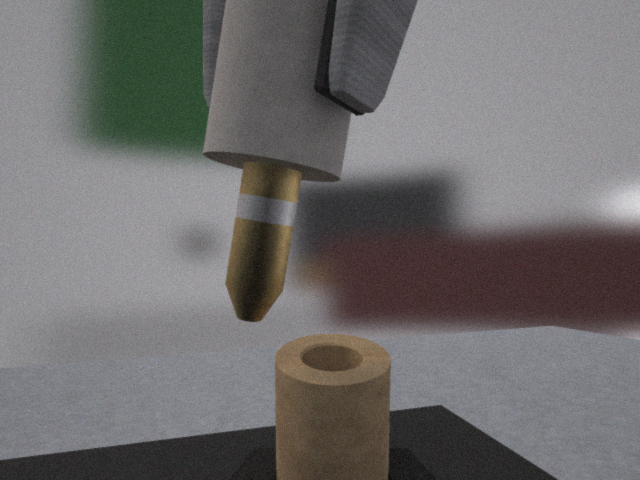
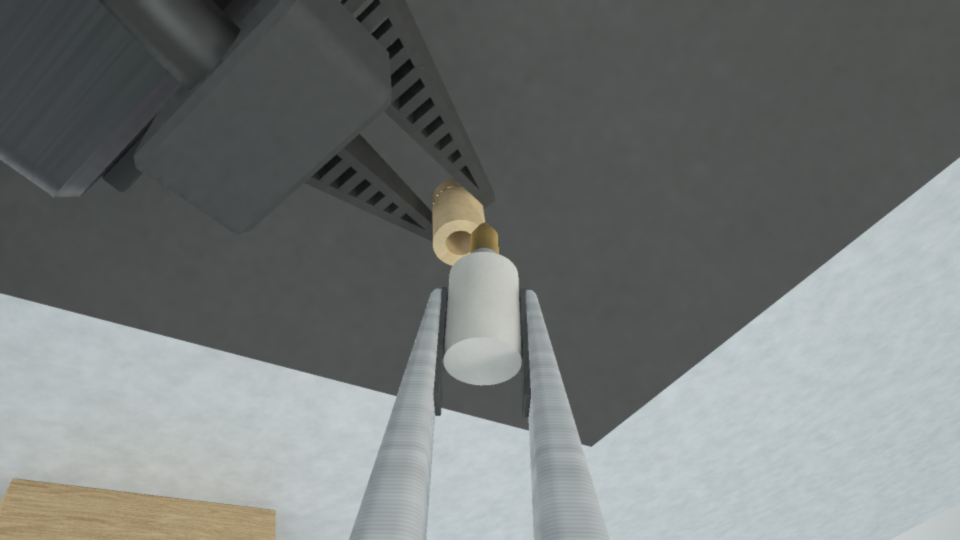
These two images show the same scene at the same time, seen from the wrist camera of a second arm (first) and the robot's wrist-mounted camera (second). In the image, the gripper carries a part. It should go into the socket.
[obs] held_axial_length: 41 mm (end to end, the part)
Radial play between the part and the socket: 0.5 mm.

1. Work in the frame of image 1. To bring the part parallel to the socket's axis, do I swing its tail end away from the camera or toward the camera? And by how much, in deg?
toward, 3°
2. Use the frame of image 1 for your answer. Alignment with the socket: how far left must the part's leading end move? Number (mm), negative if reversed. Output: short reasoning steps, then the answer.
Tip at (249, 317), socket at (332, 355)
Gap along the axis ≈ 5.7 mm
Pushed straight in, it lands at (250, 365)
Its miss has a component of 82.0 px left
Scale that way ≈ 8.39 px/mm
Offset = 82.0 / 8.39 = 9.8 mm
Answer: -9.8
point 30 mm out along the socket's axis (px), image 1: (333, 102)
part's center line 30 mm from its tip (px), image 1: (291, 53)
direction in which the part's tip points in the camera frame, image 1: [-0.16, 0.99, 0.04]
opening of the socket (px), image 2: (460, 243)
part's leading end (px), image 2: (484, 227)
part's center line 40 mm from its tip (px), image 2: (482, 359)
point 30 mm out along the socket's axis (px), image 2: (466, 318)
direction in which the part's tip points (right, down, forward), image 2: [0.01, -0.70, 0.72]
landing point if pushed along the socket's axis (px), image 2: (482, 215)
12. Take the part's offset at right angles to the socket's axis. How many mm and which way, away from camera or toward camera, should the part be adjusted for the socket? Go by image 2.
7.6 mm away from the camera.
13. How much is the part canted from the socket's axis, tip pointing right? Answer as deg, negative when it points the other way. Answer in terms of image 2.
+5
